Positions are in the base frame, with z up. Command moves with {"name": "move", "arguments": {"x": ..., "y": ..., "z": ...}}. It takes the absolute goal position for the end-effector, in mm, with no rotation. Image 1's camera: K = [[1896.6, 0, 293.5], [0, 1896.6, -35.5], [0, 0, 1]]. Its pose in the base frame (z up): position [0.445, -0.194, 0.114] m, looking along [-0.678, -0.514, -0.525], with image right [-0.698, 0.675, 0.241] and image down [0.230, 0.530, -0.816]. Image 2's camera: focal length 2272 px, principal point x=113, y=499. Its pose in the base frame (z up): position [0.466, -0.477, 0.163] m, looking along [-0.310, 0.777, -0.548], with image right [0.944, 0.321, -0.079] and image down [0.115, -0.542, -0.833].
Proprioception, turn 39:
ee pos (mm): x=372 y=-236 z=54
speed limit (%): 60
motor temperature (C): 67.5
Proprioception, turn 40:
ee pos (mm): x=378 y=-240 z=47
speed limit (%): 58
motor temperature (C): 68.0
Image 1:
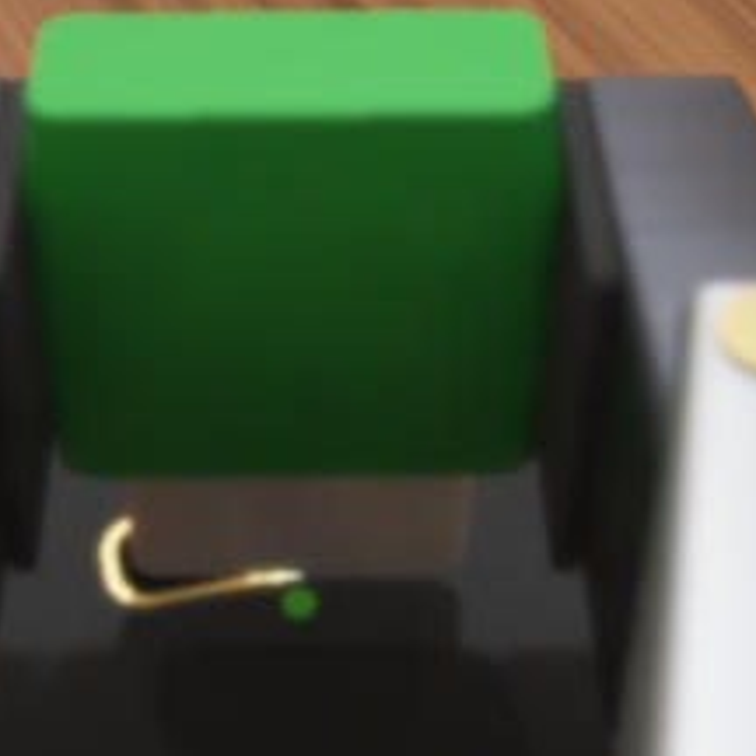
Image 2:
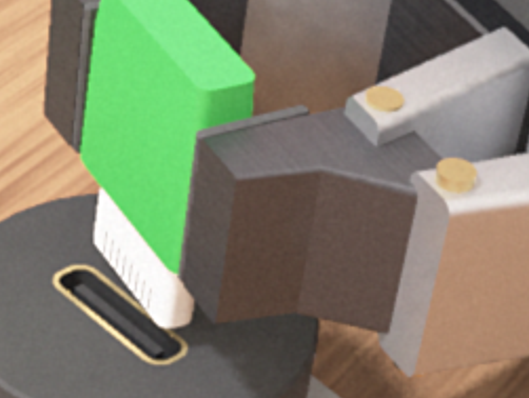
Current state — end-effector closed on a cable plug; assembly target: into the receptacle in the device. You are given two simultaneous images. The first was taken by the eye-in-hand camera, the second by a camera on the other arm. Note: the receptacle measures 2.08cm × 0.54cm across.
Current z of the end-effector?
47 mm
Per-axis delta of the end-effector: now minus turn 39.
x=6 y=-4 z=-7
